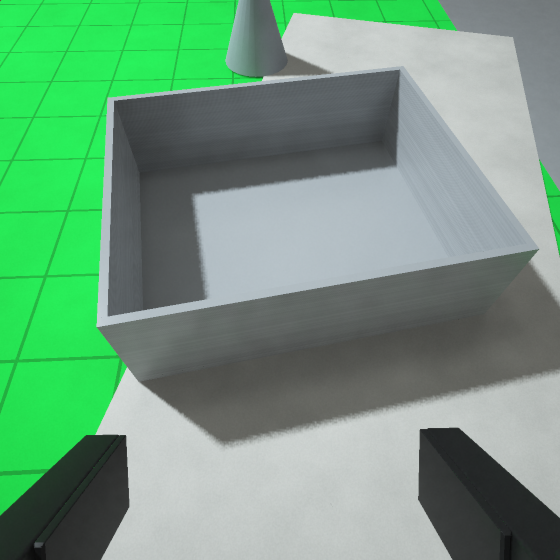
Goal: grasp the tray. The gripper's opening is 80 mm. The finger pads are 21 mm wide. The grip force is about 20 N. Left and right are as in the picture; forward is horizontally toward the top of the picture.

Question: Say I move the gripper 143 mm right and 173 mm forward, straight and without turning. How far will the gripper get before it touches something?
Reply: All the way
